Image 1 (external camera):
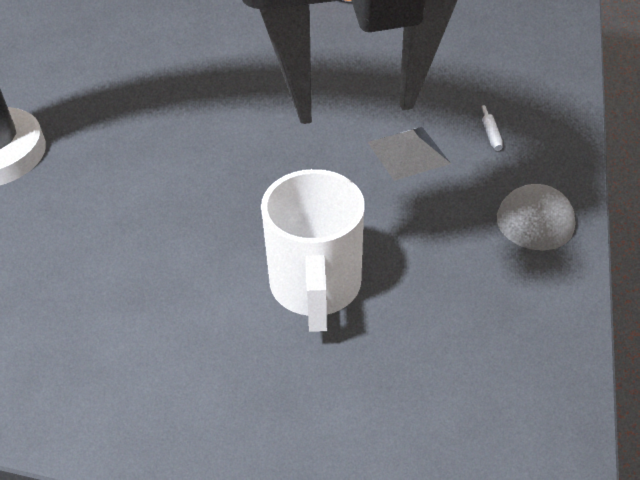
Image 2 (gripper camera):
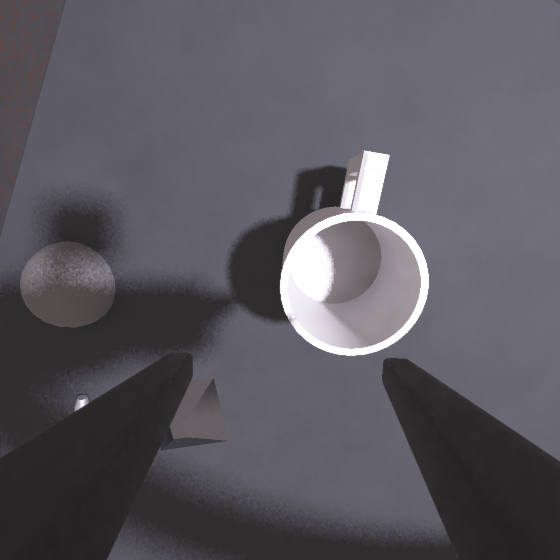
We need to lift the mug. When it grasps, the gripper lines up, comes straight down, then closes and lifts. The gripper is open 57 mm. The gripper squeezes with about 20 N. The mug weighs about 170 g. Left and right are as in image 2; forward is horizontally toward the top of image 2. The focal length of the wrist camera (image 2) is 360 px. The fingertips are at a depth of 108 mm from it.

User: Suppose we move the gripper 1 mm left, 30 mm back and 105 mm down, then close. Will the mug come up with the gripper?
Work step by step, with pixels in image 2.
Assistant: Open fingertips: (239, 330) and (334, 332)
Their height above the table: 39 mm
Way in: a finger hits the mug at (346, 354).
Answer: No.

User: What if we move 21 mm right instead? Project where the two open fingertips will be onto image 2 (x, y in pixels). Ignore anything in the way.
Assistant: (260, 366) and (452, 370)

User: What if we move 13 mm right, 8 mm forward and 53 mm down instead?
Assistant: (251, 294) and (382, 296)
